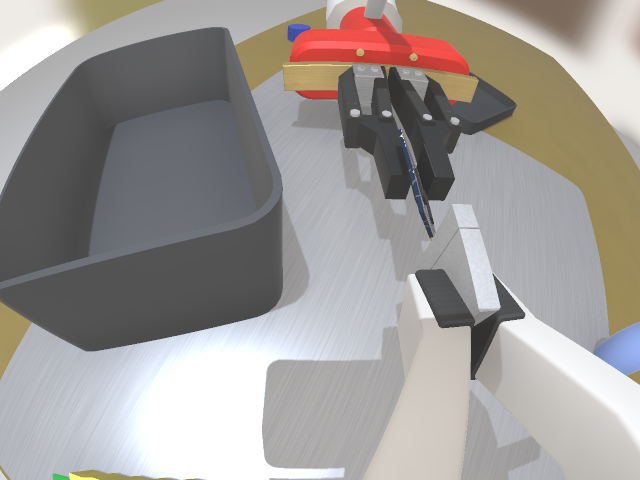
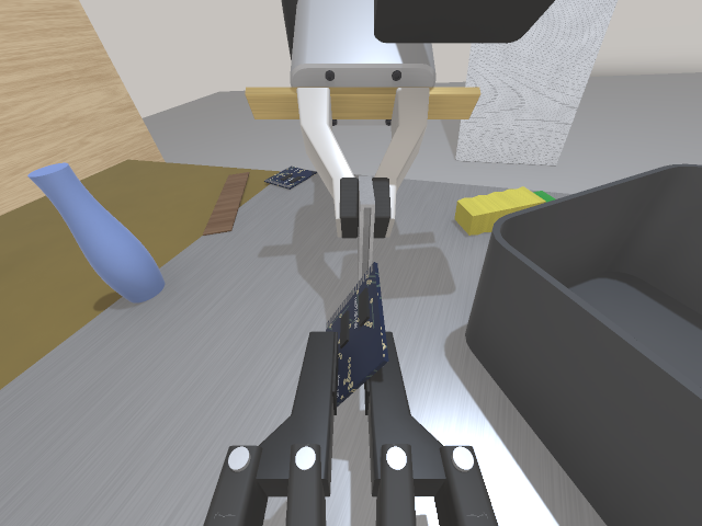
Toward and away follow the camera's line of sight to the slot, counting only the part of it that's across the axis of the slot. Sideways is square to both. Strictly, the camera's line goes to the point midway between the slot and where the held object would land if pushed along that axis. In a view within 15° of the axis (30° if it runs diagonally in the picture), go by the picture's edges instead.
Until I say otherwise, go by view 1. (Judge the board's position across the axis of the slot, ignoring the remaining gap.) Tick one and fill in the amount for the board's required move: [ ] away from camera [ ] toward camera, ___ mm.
Toward camera, 16 mm
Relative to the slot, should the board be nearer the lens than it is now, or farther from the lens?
Nearer
